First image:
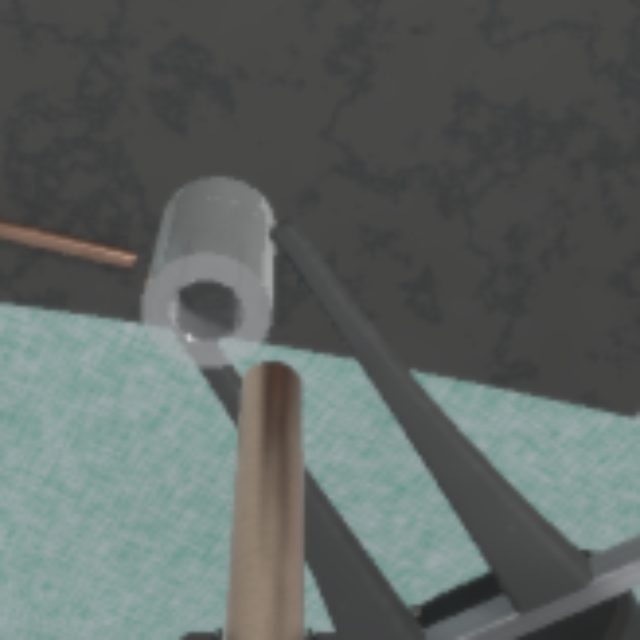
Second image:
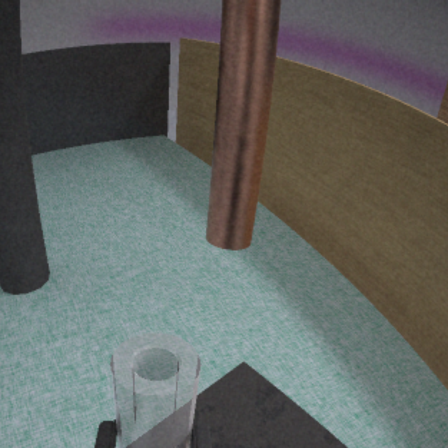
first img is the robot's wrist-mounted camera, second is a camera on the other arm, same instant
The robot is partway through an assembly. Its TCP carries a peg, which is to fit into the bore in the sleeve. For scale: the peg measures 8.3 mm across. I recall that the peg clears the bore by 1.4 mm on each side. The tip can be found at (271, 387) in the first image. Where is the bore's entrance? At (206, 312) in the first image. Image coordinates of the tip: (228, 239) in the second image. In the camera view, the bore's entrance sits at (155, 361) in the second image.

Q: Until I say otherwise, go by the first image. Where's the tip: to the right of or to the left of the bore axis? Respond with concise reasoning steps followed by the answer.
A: Tip at (271, 387), bore at (206, 312)
Gap along the axis ≈ 33.1 mm
Pushed straight in, it lands at (275, 277)
Its miss has a component of 65.5 px to the right
Scale that way ≈ 6.22 px/mm
Offset = 65.5 / 6.22 = 10.5 mm
Answer: Right
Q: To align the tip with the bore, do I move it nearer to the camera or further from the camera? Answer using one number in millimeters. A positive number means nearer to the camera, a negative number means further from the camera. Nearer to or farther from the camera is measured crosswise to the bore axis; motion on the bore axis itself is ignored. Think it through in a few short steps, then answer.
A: The first image: tip at (271, 387), bore at (206, 312)
The second image: tip at (228, 239), bore at (155, 361)
Let g be the gap along the axis, d the offset away from the first image's camera, and s the offset to the right in the first image
s ≈ 10.5 mm
In the first image it looks 8.9 mm out along the axis: 0.48 g + 0.88 d - 0.05 s = 8.9
In the second image it looks 22.9 mm out along the axis: 0.72 g - 0.53 d - 0.45 s = 22.9
Solving: g = 33.0 mm, d = -7.3 mm
Answer: -7.3
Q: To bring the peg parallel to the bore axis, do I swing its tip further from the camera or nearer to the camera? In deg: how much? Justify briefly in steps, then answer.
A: If it were straight, the peg would be seen about 32° from end-on
It's seen about 32° from end-on
Its back end leans 32 - 32 = 0°
Answer: 0°
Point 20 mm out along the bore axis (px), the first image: (197, 376)
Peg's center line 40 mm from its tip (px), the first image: (266, 587)
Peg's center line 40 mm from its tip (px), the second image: (250, 16)
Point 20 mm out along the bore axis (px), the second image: (156, 291)
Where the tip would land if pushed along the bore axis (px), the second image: (210, 366)
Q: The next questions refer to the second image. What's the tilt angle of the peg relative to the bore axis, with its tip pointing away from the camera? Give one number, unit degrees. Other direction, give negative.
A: 0
